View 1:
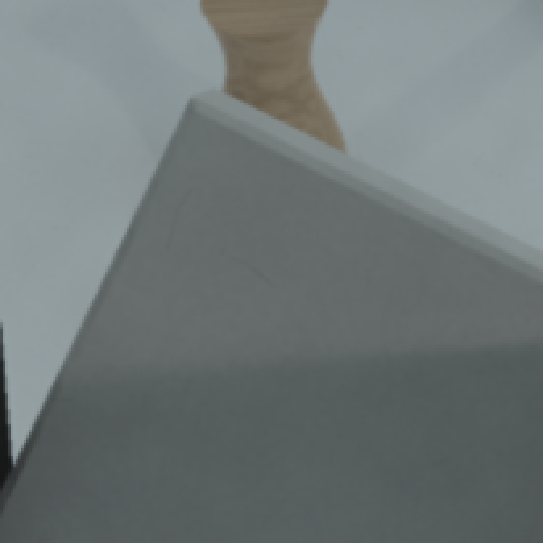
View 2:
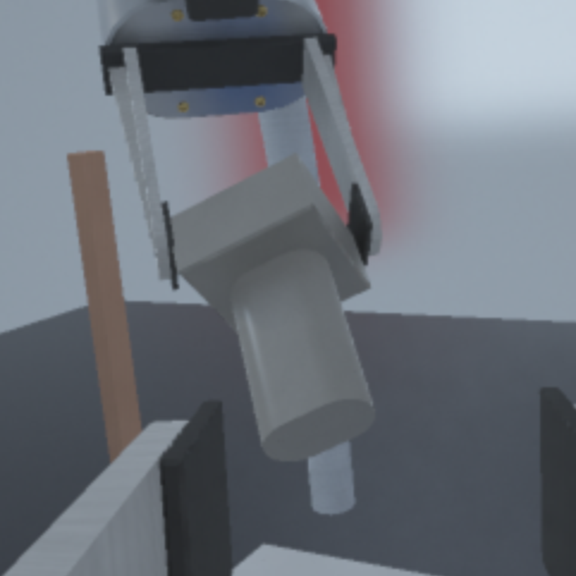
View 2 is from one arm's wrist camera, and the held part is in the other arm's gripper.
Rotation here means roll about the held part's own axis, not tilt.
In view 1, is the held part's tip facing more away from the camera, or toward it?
Away

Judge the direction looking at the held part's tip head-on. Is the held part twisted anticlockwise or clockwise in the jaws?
Anticlockwise

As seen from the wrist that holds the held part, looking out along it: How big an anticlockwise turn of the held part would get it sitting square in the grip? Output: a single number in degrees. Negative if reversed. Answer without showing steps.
29
